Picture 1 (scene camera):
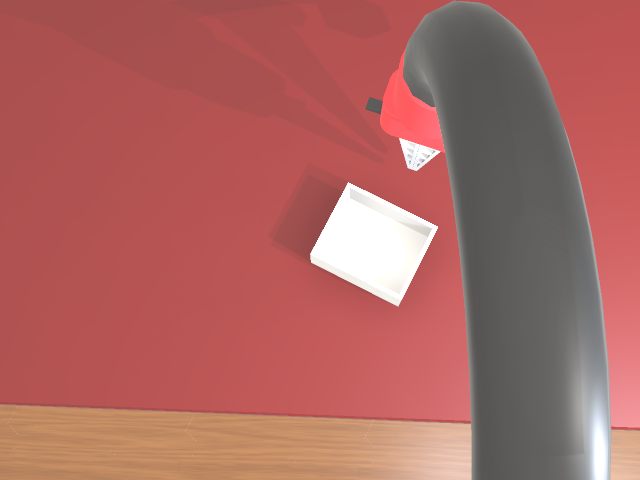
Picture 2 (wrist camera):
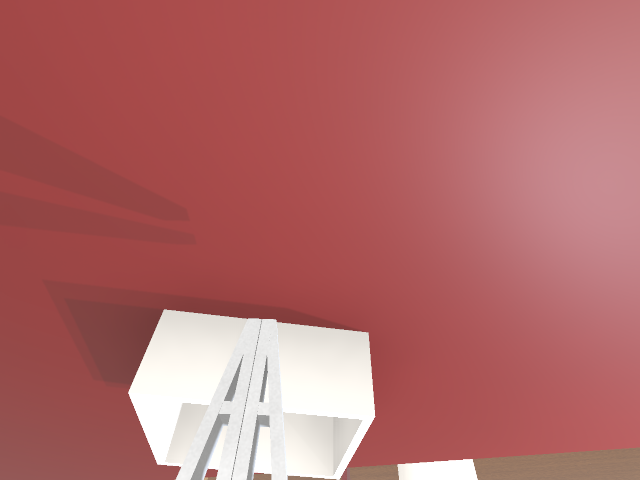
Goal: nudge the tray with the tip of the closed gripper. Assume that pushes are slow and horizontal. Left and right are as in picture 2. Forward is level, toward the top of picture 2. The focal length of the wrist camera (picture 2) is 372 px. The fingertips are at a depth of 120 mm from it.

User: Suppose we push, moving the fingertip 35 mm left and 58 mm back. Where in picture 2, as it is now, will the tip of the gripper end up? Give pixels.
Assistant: (196, 403)

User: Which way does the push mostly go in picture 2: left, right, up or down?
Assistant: down

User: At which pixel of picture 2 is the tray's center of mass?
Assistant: (260, 391)

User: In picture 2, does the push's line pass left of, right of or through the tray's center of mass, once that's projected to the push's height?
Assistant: Left of it

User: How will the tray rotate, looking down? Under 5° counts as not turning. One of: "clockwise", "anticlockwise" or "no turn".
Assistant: anticlockwise
